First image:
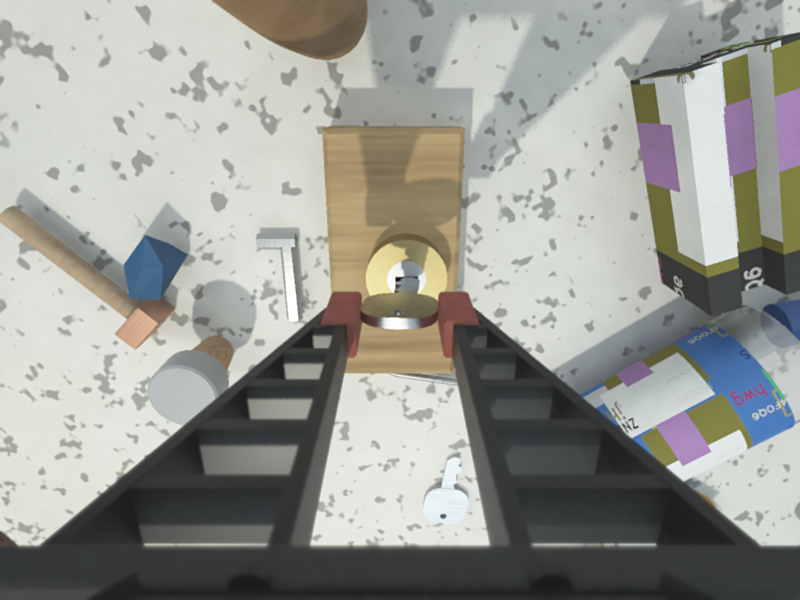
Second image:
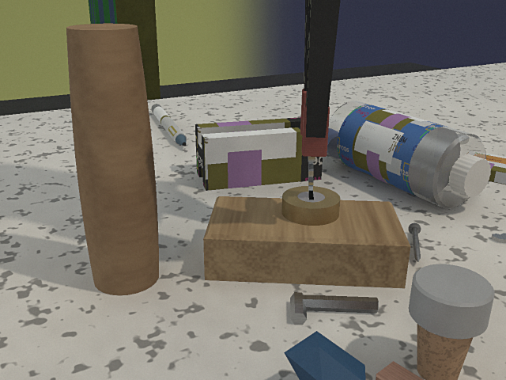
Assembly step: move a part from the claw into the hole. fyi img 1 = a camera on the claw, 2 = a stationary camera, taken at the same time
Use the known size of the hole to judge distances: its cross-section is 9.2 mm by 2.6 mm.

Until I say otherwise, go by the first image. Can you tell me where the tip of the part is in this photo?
[408, 280]

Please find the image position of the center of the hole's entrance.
[406, 279]

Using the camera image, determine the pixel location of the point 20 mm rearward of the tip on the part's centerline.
[403, 296]

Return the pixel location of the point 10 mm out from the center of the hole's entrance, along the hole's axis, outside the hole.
[406, 288]

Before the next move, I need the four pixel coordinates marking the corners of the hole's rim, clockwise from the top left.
[394, 276], [418, 276], [418, 282], [394, 282]

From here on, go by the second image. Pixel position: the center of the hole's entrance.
[311, 196]

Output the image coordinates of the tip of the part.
[310, 192]

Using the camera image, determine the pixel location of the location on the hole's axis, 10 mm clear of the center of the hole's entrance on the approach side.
[312, 179]

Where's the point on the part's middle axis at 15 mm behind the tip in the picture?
[310, 168]

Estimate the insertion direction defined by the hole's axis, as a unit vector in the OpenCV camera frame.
[-0.01, 0.92, 0.38]

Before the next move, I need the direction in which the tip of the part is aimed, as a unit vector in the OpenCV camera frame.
[0.05, 0.88, 0.47]

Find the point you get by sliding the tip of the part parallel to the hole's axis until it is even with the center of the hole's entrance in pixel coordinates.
[310, 196]

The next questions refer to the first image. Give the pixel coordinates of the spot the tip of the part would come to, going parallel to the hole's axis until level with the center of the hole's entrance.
[408, 278]

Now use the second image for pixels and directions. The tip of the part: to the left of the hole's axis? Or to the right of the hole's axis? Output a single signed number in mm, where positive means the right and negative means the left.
-0.4

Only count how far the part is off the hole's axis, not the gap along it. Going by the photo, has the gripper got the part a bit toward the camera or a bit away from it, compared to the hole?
A bit away from the camera, 0.9 mm.

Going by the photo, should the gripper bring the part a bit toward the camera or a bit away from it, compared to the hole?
A bit toward the camera, 0.9 mm.

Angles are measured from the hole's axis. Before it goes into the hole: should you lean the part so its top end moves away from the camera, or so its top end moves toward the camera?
away

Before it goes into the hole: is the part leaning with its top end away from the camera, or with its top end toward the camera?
toward
